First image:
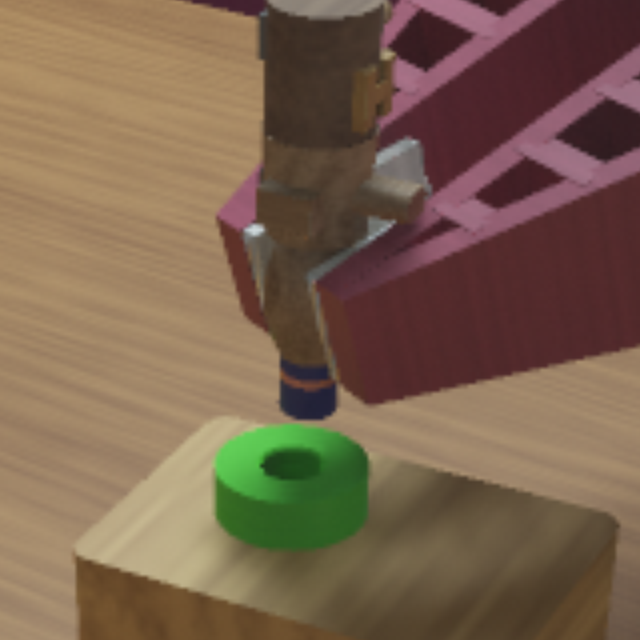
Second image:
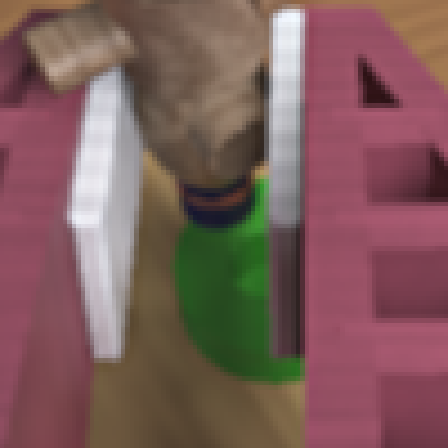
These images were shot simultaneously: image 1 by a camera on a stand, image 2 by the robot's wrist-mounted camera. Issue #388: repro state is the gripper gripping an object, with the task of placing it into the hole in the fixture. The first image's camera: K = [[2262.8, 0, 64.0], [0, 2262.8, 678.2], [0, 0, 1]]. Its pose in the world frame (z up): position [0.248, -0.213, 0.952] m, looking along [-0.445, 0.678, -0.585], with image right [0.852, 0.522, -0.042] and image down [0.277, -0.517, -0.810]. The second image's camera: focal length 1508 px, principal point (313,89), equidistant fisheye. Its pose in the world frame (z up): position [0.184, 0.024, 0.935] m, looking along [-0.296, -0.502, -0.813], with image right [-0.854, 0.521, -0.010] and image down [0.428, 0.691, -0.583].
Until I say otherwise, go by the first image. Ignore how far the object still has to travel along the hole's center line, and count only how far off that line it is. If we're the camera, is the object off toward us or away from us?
toward us
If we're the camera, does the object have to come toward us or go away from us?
away from us
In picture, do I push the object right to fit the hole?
No
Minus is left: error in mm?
2 mm
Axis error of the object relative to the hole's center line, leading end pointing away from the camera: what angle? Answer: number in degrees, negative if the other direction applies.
1
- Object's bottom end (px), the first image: (308,406)
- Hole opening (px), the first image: (291,463)
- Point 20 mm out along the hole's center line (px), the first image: (295,288)
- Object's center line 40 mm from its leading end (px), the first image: (324,21)
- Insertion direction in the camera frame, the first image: [0.04, 0.81, 0.59]
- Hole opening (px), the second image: (274,261)
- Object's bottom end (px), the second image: (219,198)
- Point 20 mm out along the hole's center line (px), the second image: (264,119)
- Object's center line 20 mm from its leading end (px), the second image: (191,36)
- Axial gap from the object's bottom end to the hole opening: 9 mm
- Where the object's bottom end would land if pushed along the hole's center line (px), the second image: (226,255)
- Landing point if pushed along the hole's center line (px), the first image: (306,480)
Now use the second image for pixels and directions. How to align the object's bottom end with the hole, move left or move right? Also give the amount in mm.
Right, 4 mm
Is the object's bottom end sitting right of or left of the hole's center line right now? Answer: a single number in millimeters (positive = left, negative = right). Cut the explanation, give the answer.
4
